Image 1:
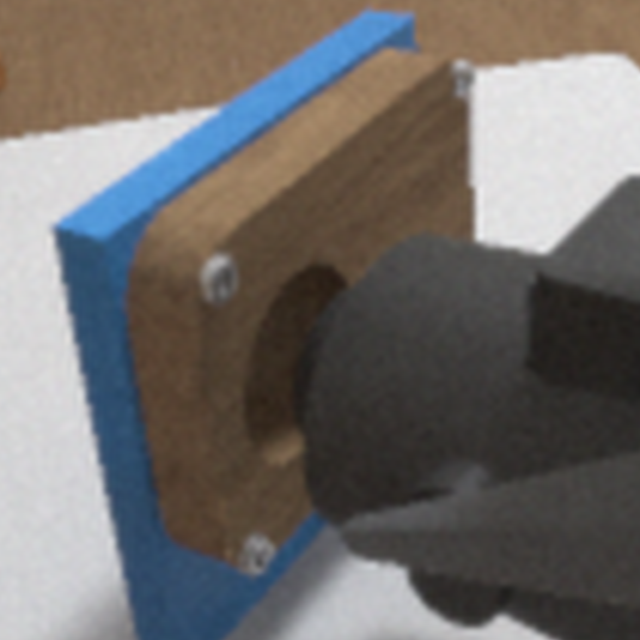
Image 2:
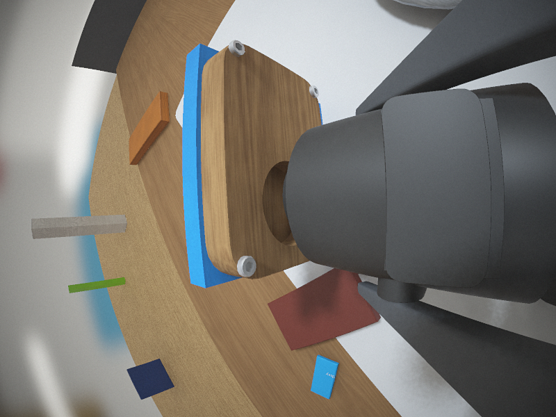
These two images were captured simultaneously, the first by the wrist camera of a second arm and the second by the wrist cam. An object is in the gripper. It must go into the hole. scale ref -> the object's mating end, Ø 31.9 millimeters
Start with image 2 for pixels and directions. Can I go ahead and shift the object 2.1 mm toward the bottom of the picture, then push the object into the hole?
Not yet. Tilt the object's tail end 4 degrees toward the top of the picture, pivoting on its leading end. Then make that move, and push it straight in.
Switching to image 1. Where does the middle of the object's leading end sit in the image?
(343, 366)
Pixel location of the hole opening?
(302, 363)
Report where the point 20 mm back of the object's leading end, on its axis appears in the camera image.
(456, 405)
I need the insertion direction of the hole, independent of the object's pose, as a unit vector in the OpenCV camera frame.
[-0.84, -0.22, 0.50]
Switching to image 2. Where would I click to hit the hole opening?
(291, 203)
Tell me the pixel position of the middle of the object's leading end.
(305, 195)
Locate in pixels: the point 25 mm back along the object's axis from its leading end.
(371, 194)
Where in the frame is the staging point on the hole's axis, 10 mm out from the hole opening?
(314, 200)
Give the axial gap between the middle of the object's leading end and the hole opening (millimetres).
6.3
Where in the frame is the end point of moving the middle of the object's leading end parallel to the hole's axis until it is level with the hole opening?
(291, 197)
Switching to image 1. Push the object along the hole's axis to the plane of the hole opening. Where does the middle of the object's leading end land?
(309, 356)
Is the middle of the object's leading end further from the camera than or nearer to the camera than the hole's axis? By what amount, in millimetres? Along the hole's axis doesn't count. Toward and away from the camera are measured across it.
1.6 mm further
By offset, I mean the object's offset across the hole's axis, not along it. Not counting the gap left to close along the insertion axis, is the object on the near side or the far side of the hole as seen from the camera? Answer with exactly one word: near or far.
far
